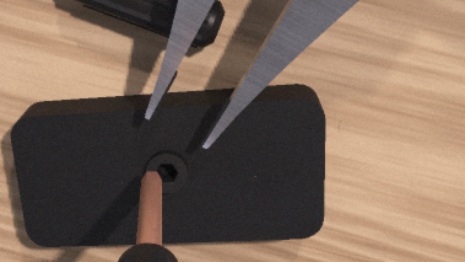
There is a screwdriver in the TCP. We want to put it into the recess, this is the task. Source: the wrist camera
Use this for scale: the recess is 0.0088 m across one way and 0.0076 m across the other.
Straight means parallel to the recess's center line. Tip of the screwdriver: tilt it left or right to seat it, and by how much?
Right by 4°
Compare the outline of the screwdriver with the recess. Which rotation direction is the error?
Clockwise
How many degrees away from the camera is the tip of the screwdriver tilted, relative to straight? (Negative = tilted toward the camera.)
4°
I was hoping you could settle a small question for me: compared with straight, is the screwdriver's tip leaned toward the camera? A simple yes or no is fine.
No
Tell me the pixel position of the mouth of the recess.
(166, 173)
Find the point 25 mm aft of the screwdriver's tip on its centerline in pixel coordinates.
(150, 201)
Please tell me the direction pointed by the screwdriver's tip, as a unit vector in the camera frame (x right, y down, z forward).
[0.08, -0.37, 0.92]
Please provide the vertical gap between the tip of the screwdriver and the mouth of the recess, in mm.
8.4
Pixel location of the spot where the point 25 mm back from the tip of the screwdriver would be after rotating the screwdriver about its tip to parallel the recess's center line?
(145, 205)
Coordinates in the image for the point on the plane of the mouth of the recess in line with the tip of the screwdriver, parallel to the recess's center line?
(153, 172)
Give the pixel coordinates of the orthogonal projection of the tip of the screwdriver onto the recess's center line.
(165, 181)
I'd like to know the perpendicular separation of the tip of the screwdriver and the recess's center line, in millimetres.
5.1
